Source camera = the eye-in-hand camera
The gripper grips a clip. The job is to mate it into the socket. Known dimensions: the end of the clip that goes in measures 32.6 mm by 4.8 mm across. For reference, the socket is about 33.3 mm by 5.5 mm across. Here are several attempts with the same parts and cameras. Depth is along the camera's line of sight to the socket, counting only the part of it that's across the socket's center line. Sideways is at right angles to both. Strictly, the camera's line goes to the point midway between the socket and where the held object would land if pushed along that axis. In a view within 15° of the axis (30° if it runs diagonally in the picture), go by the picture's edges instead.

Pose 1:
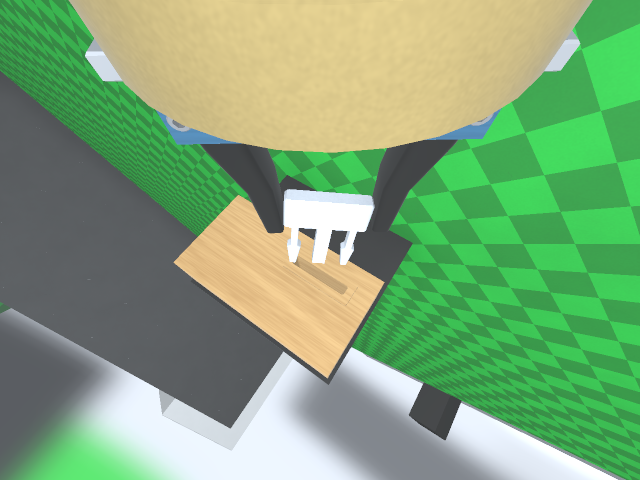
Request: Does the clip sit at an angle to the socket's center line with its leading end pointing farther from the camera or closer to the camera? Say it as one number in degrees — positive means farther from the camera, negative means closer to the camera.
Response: -10
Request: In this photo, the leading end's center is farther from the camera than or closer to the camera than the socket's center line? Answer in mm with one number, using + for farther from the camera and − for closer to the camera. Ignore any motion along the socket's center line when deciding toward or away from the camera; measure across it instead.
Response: 4.9
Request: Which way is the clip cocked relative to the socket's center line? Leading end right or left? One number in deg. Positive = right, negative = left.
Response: -8
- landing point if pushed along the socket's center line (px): (318, 266)
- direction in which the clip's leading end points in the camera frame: [-0.11, 0.61, 0.79]

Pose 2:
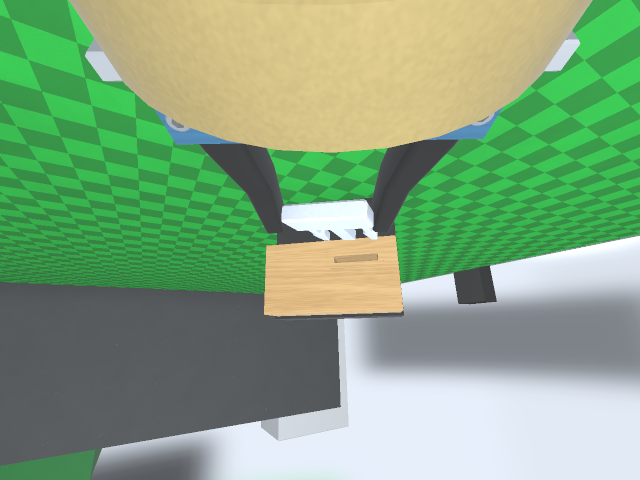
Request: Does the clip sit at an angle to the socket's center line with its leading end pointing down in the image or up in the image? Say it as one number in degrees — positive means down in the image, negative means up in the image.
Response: -4
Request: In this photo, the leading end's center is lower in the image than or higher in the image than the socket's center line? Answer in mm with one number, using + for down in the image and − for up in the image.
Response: 4.0
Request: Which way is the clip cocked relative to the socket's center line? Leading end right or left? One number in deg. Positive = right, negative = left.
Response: 9
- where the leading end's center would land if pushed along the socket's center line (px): (359, 263)
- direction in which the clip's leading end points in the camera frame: [0.35, 0.21, 0.91]

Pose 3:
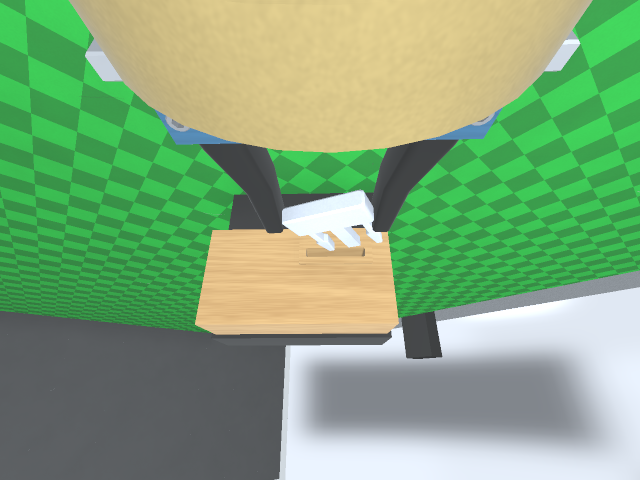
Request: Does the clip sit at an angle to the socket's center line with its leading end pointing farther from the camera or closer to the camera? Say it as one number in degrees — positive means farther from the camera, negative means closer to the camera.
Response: 10
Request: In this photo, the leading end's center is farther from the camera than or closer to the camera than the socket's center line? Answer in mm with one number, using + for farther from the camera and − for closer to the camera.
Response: 1.5
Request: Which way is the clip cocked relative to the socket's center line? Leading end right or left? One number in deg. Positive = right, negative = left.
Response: 22
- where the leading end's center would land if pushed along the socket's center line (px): (352, 251)
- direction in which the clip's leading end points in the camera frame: [0.41, 0.32, 0.85]

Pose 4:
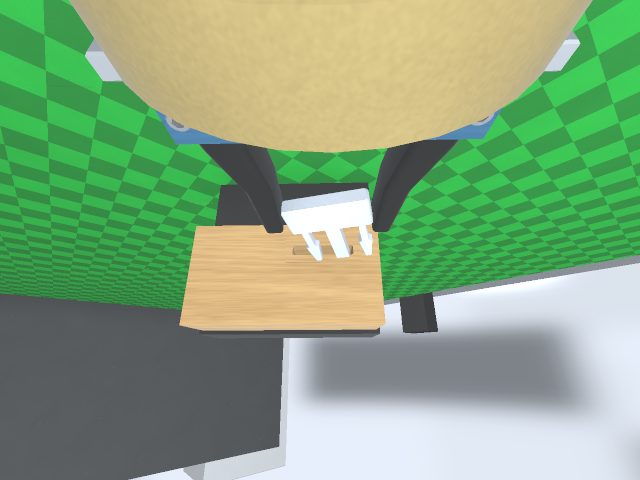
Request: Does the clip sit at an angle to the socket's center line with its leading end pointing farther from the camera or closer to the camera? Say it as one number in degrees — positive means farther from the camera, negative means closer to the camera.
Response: -9
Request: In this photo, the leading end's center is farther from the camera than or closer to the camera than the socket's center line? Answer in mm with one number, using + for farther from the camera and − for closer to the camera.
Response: -3.6
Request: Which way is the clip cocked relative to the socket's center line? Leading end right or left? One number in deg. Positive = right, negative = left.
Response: 14
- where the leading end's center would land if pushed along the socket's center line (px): (342, 257)
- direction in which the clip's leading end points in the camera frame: [0.25, 0.51, 0.82]

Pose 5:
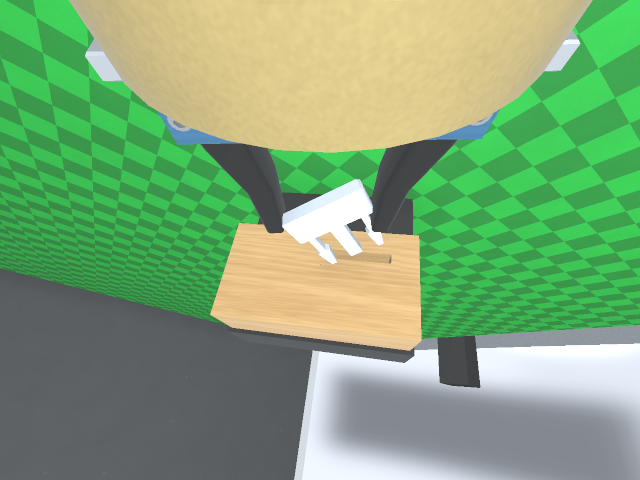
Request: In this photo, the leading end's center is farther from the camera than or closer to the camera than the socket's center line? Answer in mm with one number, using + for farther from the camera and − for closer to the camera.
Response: 1.0
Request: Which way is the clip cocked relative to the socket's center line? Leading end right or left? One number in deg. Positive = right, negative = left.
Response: 20
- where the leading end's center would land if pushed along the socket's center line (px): (356, 254)
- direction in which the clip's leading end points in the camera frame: [0.43, 0.45, 0.78]

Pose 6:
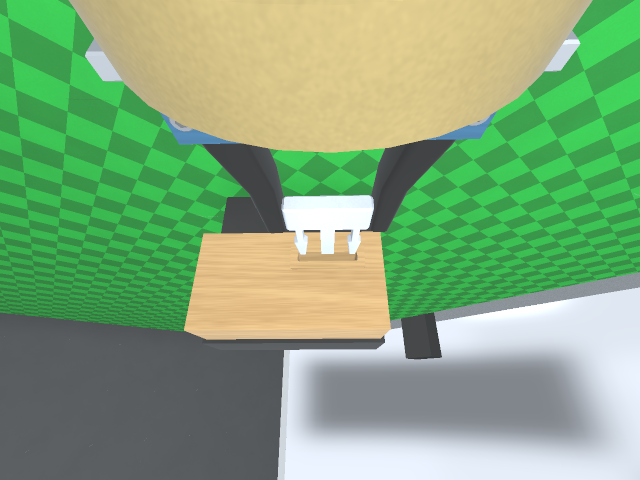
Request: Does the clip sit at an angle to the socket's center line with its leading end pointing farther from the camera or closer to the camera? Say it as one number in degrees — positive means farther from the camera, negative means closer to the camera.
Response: 0
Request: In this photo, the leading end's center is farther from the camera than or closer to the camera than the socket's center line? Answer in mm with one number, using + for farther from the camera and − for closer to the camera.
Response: 0.0
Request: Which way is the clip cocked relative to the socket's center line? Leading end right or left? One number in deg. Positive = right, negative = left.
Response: 0
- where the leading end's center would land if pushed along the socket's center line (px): (327, 256)
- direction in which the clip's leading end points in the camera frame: [0.02, 0.45, 0.89]

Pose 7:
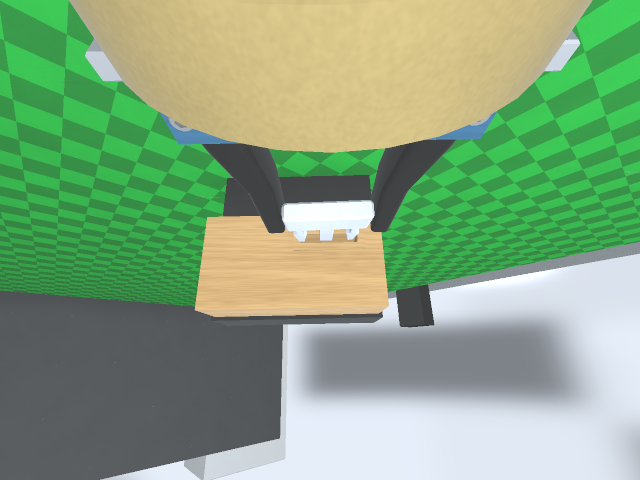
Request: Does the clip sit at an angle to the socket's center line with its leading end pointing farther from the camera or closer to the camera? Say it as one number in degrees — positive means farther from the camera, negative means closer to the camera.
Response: 9
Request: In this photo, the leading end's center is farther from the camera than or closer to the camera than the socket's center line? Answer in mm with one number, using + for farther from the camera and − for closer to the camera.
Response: -3.3
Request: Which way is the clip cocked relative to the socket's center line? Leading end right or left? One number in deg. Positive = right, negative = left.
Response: -1
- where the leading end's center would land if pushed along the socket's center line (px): (325, 243)
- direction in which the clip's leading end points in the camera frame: [0.00, 0.22, 0.98]

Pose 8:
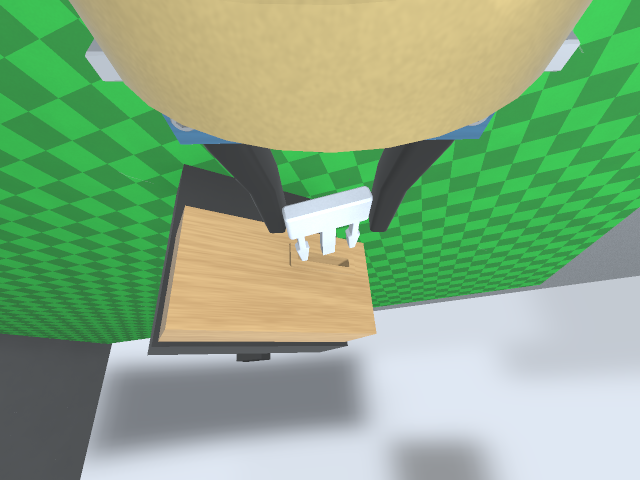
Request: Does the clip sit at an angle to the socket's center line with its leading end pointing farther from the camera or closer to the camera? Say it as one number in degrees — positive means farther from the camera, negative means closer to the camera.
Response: 26
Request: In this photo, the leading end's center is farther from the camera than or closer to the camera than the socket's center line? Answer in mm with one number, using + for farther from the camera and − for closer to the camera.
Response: -1.2
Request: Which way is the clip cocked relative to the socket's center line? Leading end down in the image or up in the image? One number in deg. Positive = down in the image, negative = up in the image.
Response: 19
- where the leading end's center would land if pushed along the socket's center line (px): (320, 255)
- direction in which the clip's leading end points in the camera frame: [0.02, 0.45, 0.89]
